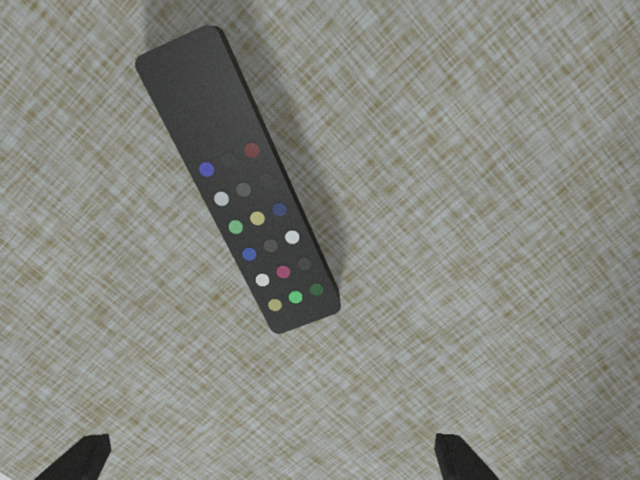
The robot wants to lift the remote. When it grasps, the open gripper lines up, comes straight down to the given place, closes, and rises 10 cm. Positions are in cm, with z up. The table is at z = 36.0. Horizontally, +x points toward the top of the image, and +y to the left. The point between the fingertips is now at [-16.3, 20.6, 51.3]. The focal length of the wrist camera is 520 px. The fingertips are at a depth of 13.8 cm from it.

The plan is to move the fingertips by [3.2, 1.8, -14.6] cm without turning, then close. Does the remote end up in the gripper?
Yes
